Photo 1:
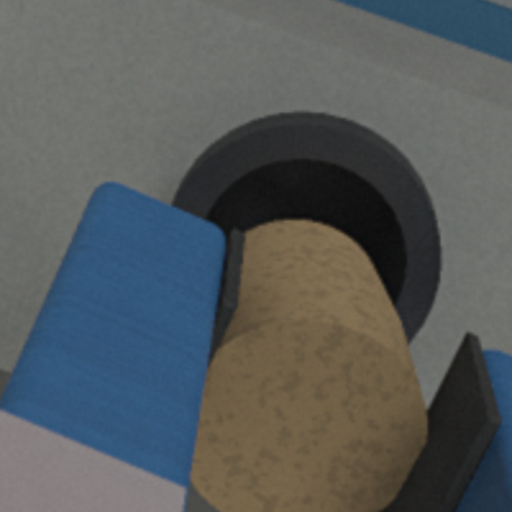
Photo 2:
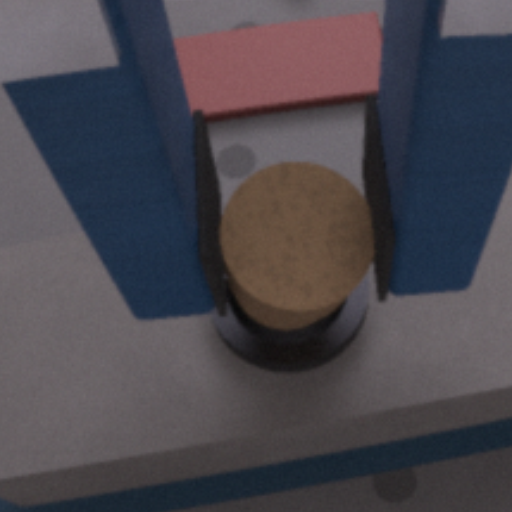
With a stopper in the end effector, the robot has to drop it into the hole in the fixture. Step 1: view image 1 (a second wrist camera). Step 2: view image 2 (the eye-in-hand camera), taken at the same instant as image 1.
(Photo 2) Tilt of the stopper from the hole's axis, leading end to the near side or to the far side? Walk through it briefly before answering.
If it were straight, the stopper would be seen about 22° from end-on
It's seen about 15° from end-on
Its back end leans 22 - 15 = 7° to the near side, so its leading end points to the far side
So: far side

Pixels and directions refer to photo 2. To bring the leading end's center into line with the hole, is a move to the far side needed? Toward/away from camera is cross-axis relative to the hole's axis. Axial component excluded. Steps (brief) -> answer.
Photo 2: leading end at (285, 278), hole at (287, 285)
Photo 1: leading end at (292, 299), hole at (301, 261)
Let g be the gap along the axis, d the offset away from photo 2's camera, and s the offset to the right in photo 2
s ≈ -0.2 mm
In photo 2 it looks 1.2 mm out along the axis: 0.36 g + 0.93 d = 1.2
In photo 1 it looks 4.0 mm out along the axis: 0.29 g - 0.9 d + 0.33 s = 4.0
Solving: g = 8.2 mm, d = -1.9 mm
So: yes

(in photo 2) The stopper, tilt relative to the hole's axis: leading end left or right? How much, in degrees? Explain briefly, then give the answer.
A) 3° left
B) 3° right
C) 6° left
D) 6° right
Leading end at (285, 278)
20 mm back along its center line: (295, 244)
If it were straight, that would be at (278, 229)
The difference has a component of 14.5 px right
At about 6.63 px/mm, that's 14.5 / 6.63 = 2.2 mm
Its back end leans asin(2.2 / 20) = 6° that way, so its leading end points left
So: C
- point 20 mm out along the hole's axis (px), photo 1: (299, 322)
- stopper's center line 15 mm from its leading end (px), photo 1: (297, 373)
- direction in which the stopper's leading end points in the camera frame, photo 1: [-0.04, -0.46, 0.89]
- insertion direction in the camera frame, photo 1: [0.01, -0.30, 0.95]
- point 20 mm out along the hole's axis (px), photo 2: (281, 240)
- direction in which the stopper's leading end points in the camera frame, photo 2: [-0.15, 0.17, 0.97]
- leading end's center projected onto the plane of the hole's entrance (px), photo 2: (287, 294)
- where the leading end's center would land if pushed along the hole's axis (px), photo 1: (293, 275)

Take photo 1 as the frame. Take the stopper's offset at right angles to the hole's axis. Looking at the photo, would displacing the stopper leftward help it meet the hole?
No

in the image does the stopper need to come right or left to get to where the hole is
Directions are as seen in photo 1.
right
